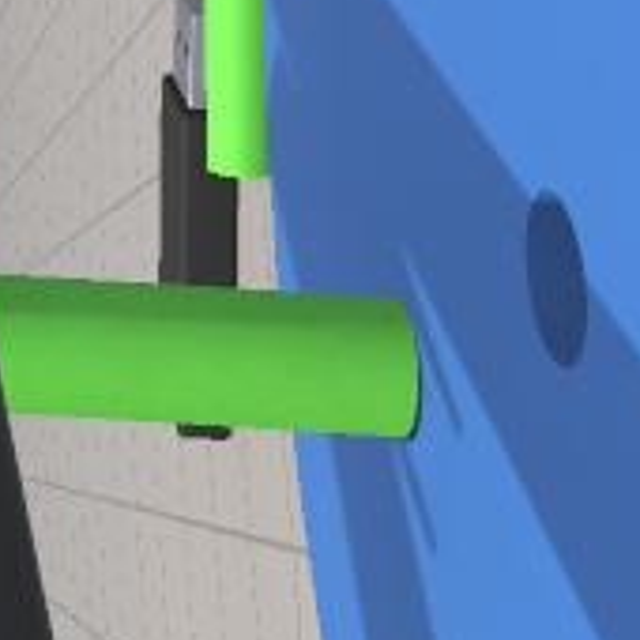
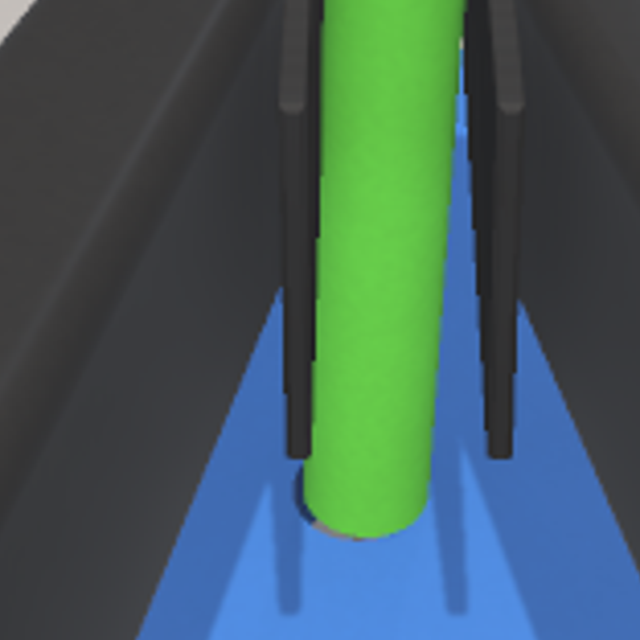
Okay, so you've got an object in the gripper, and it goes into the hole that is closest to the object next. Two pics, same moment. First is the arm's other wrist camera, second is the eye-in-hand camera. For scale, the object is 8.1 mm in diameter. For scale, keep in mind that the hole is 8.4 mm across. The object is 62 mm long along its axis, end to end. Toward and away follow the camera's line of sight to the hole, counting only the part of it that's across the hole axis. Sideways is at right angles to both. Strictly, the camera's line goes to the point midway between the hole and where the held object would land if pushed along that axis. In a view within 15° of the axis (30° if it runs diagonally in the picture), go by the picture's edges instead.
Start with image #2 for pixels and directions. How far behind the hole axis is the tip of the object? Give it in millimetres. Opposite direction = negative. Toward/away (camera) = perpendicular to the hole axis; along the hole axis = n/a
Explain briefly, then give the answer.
Image #2: tip at (365, 488), hole at (357, 489)
Image #1: tip at (398, 366), hole at (402, 368)
Let g be the gap along the axis, d the offset away from image #2's camera, and s the offset to the right in image #2
s ≈ 0.5 mm
In image #2 it looks 0.0 mm out along the axis: 0.69 g + 0.72 d = 0.0
In image #1 it looks 0.2 mm out along the axis: 0.97 g + 0.17 d - 0.19 s = 0.2
Solving: g = 0.4 mm, d = -0.4 mm
=> -0.4

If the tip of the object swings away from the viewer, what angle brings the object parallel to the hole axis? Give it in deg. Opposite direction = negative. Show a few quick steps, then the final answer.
If it were straight, the object would be seen about 44° from end-on
It's seen about 46° from end-on
Its back end leans 46 - 44 = 2° away from the viewer, so its tip points toward the viewer
=> 2

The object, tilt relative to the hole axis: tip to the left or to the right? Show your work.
Tip at (365, 488)
30 mm back along its center line: (388, 97)
If it were straight, that would be at (365, 105)
The difference has a component of 23.9 px to the right
At about 17.2 px/mm, that's 23.9 / 17.2 = 1.4 mm
Its back end leans asin(1.4 / 30) = 3° that way, so its tip points to the left
=> Left
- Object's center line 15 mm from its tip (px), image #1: (156, 352)
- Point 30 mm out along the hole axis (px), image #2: (356, 107)
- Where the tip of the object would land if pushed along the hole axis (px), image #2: (365, 493)
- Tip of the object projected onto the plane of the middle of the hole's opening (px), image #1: (404, 366)
